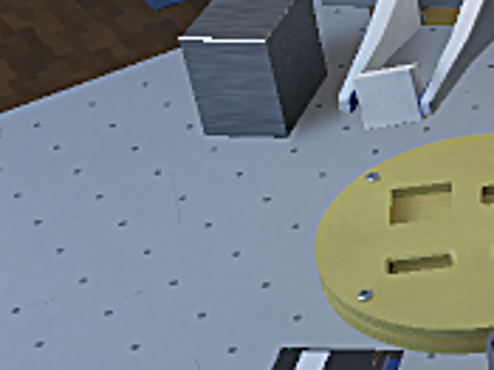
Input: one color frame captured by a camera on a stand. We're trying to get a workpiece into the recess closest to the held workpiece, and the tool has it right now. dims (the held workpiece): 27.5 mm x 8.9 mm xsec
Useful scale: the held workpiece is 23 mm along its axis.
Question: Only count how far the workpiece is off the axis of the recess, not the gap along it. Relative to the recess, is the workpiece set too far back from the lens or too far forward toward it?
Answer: Too far back from the lens, 6 mm.

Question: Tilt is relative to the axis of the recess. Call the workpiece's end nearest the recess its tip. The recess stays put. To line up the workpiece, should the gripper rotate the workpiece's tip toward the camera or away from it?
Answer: Rotate the tip 21° away from the camera.

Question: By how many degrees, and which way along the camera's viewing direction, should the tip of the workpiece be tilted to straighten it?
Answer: 21° away from the camera
